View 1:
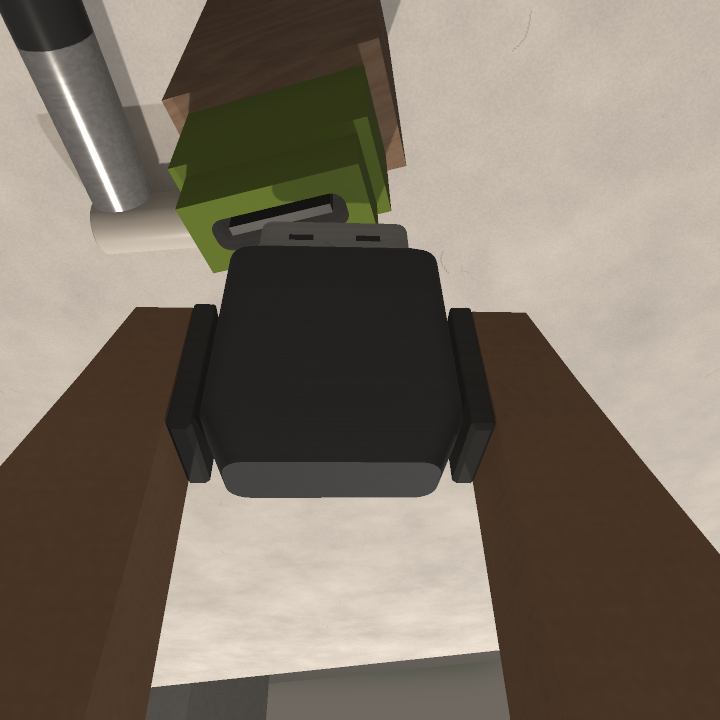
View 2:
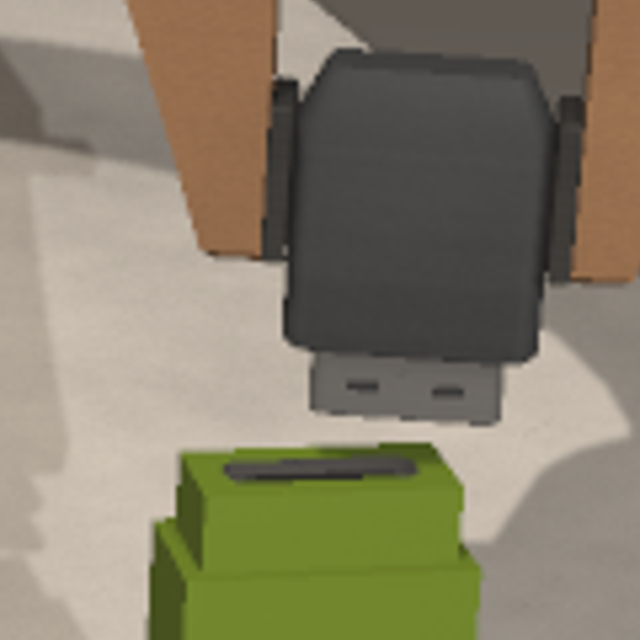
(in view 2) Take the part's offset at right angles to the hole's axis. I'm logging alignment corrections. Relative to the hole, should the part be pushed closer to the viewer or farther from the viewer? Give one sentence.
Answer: It should be pushed closer to the viewer.
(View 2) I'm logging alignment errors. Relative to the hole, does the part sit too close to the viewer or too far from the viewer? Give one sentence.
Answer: It sits too far from the viewer.
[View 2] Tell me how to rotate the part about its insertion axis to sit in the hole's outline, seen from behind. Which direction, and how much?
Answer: Counterclockwise, 17 degrees
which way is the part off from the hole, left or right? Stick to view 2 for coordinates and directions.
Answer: right
